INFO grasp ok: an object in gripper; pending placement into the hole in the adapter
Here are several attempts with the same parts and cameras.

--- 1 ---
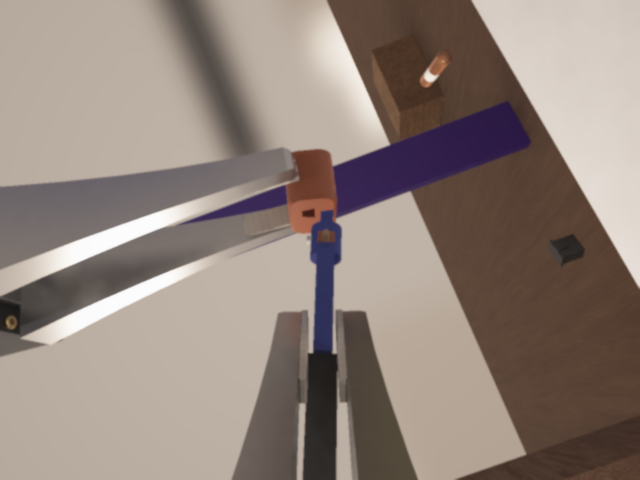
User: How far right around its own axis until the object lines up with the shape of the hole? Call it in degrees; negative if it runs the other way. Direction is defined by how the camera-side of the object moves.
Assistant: 0
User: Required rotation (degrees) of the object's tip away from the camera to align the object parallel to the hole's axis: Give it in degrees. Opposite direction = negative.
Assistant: -7
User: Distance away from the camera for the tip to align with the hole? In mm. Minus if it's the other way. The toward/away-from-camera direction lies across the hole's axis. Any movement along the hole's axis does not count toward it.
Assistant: 7.5
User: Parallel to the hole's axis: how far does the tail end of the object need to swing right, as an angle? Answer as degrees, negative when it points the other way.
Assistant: 7
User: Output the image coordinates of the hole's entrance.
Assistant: [308, 213]
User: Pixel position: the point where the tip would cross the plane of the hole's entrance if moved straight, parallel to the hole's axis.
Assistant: [325, 200]

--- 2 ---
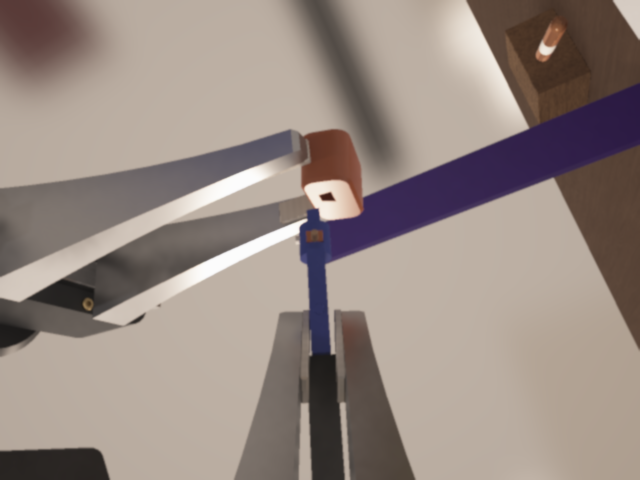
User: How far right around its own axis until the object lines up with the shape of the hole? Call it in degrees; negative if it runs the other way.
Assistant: -14
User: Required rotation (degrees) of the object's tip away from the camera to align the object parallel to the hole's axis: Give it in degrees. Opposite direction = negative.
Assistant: -4
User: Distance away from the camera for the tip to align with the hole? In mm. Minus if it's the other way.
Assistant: 1.6
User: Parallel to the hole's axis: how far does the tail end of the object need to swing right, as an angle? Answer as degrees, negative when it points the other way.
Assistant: -3
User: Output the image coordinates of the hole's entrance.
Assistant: [326, 197]
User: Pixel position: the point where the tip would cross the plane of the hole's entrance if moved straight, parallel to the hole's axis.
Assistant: [313, 195]

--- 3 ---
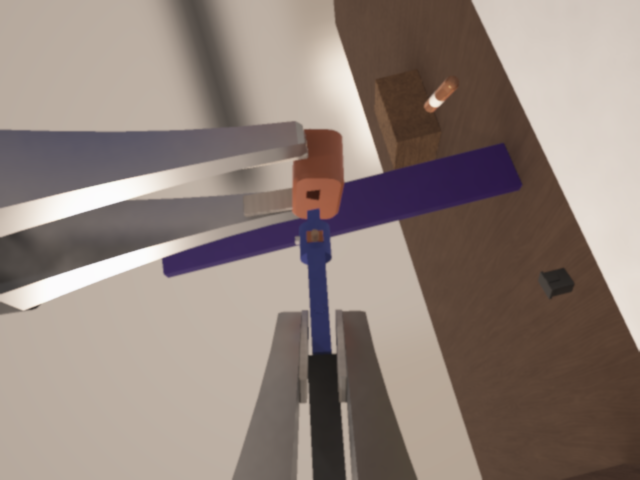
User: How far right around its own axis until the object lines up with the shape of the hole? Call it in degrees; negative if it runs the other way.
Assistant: 4
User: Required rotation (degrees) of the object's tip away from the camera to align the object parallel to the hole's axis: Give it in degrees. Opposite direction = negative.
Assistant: -2
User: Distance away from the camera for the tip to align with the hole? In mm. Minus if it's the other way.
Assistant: 1.3
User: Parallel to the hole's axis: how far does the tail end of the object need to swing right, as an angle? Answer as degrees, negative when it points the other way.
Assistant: -2
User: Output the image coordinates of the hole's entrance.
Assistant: [313, 195]
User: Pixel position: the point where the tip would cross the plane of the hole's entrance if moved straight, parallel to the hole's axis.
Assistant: [313, 192]

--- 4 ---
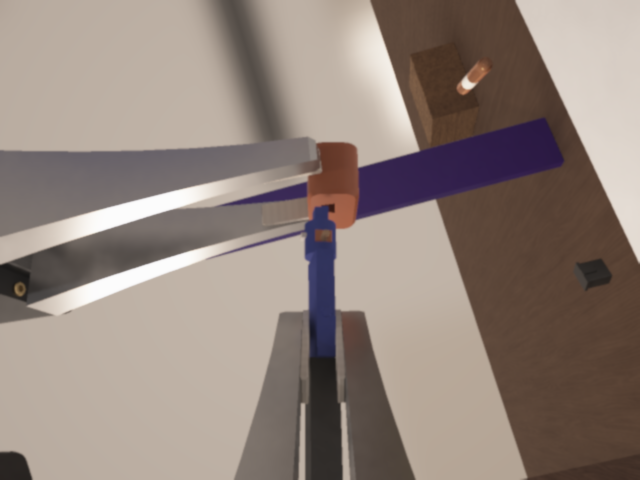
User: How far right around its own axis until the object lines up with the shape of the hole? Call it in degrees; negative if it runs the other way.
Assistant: -11
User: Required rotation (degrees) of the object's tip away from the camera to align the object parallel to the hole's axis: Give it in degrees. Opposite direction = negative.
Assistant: 0
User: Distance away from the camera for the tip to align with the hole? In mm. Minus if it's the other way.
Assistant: 5.1
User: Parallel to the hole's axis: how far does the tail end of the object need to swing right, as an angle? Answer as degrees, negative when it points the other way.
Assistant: -1
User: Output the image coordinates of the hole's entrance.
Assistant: [328, 208]
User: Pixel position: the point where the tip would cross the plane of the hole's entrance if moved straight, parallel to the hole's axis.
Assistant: [319, 200]

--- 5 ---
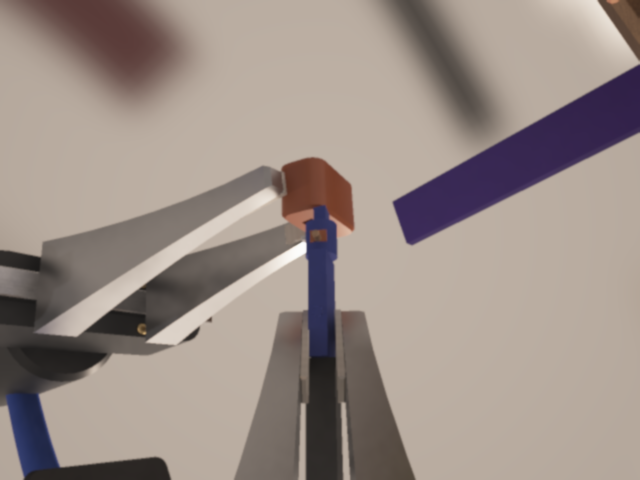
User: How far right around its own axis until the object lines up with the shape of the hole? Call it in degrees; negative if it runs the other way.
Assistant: -17
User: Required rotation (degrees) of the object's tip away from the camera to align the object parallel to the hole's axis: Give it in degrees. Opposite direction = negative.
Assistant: -2
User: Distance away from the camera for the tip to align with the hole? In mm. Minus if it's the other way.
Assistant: 10.4
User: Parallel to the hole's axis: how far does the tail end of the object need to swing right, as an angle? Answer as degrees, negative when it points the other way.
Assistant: 2
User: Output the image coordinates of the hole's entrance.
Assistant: [311, 223]
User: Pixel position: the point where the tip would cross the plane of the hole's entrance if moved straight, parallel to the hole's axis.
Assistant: [320, 208]

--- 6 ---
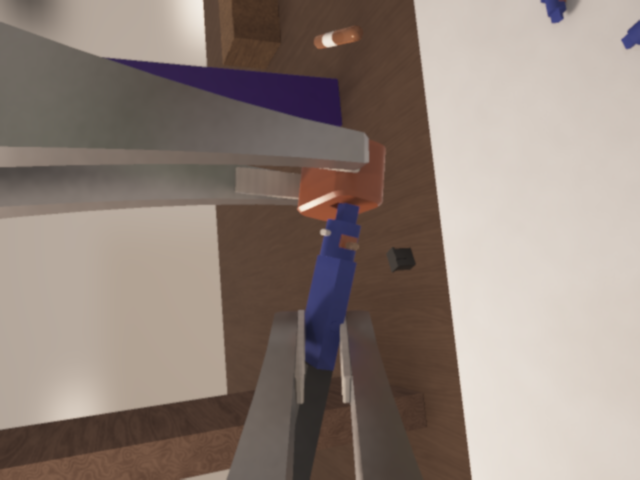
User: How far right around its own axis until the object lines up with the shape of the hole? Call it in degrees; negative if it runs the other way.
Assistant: 3
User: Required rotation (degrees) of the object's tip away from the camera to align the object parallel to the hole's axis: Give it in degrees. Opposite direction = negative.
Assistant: 11
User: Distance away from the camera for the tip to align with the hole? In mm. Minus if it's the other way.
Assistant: 3.8
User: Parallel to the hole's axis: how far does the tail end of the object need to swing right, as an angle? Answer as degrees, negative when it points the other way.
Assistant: 8
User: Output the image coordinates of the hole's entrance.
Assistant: [339, 206]
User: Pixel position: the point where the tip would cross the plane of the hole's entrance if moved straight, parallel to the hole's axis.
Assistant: [348, 202]

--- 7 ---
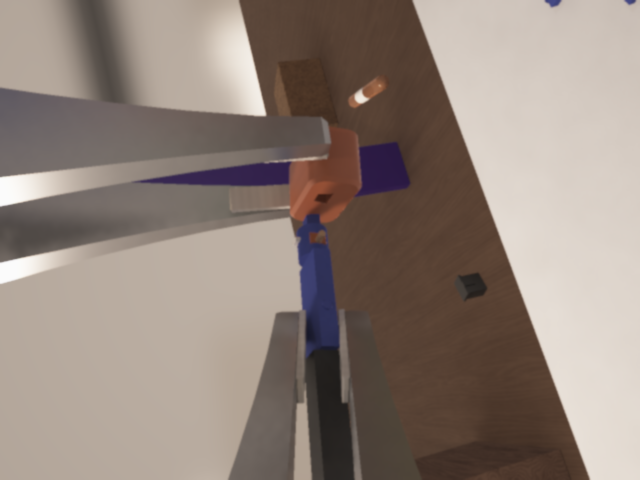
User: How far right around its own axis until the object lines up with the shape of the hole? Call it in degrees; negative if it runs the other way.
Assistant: -1
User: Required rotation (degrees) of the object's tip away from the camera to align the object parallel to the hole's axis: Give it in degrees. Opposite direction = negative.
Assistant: -11
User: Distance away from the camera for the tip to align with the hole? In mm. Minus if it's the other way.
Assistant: -11.5
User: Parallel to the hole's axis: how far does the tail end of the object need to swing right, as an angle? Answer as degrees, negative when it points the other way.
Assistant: -3
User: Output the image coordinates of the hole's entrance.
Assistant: [323, 198]
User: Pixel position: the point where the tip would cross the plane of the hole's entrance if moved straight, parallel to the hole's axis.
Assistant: [310, 216]

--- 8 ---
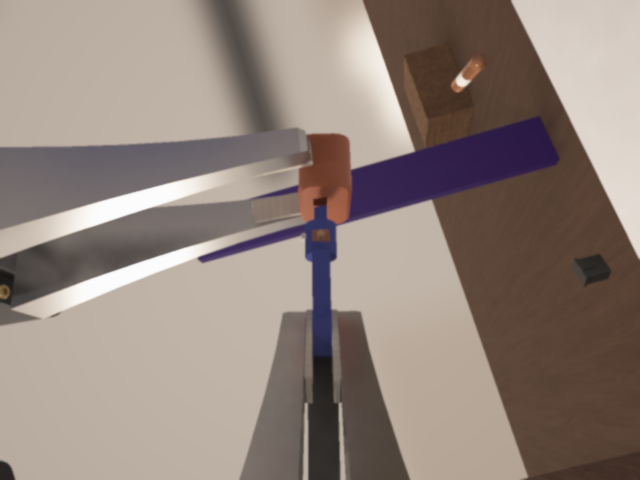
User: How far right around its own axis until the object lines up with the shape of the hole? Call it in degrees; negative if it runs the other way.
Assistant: 0
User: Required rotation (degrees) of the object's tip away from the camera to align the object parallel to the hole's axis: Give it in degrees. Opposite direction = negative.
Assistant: 0
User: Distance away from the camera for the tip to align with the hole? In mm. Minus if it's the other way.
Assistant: 0.0
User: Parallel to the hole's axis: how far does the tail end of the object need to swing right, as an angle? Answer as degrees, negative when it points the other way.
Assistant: 0
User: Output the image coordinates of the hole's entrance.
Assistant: [320, 202]
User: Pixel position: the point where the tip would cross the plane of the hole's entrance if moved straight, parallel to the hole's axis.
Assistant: [320, 202]
